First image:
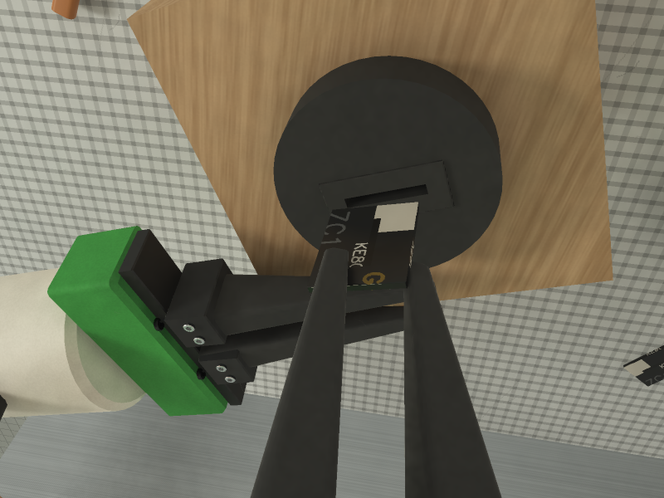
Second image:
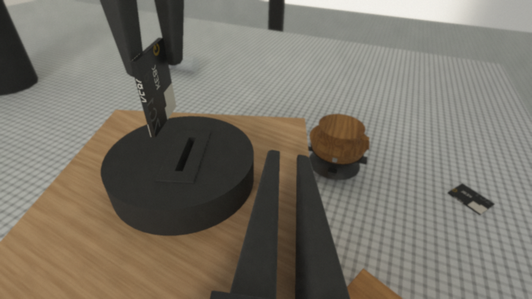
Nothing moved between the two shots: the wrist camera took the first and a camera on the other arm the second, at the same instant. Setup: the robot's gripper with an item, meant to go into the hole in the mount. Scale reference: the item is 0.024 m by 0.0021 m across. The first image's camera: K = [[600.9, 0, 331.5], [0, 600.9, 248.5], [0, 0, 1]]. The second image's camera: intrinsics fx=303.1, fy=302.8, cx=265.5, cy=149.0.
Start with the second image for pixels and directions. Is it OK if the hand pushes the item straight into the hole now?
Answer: Not yet. Twist the item 4.4° anticlockwise, as seen from its rear end. Shift the item 6.5 mm to the right and 3.3 mm nearer to the camera. Then slide it straight in.

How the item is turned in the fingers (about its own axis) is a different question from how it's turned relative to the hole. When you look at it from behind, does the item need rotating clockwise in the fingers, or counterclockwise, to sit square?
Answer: clockwise

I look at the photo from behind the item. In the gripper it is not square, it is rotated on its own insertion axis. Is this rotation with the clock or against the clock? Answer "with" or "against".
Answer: against
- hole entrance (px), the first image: (385, 196)
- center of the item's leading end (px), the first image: (375, 208)
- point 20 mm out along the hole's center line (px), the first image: (378, 236)
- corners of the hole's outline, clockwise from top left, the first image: (344, 199), (425, 184), (428, 193), (347, 208)
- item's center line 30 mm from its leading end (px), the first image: (357, 282)
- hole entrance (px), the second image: (186, 153)
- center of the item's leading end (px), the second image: (164, 121)
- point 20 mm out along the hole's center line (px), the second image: (179, 116)
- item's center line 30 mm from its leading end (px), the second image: (149, 53)
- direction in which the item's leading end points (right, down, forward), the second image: [-0.02, 0.77, 0.63]
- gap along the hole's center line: 16.7 mm
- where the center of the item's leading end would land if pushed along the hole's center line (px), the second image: (170, 151)
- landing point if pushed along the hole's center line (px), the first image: (381, 176)

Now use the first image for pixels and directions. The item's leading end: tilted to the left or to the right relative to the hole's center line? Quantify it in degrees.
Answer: right, 1.7°
